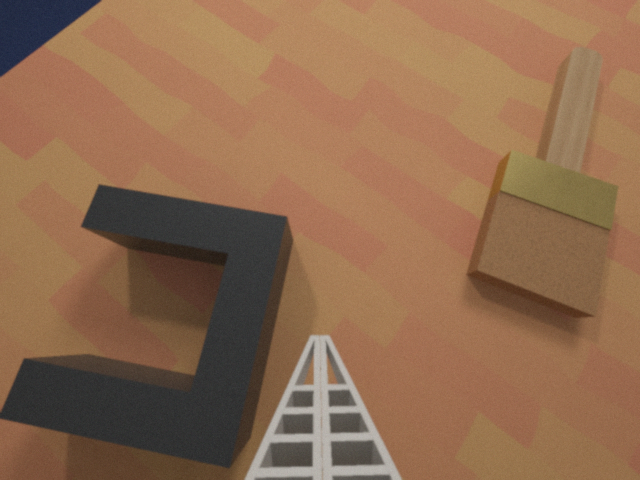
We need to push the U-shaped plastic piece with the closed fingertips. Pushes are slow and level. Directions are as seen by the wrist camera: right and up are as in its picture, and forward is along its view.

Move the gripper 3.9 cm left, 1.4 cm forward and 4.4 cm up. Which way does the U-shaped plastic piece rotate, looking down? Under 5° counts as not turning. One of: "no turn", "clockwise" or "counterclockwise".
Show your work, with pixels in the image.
The push goes from (319, 341) to (235, 235).
In the image, it goes mostly up.
The center of mass is at (191, 314). Projected to the push's height, it's at (187, 313).
The push's line passes right of the center of mass.
Pushing up, right of the center of mass, turns it counterclockwise.
Answer: counterclockwise
